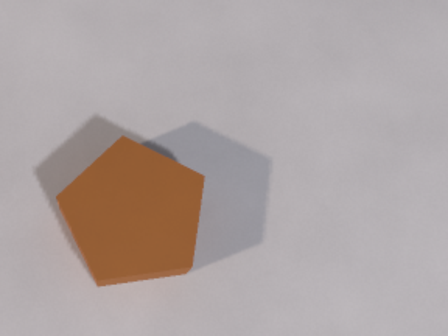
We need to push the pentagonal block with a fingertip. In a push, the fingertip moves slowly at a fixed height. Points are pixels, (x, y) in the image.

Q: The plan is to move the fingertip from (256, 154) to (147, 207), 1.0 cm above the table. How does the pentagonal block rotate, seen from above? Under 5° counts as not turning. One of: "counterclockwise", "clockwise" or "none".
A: none
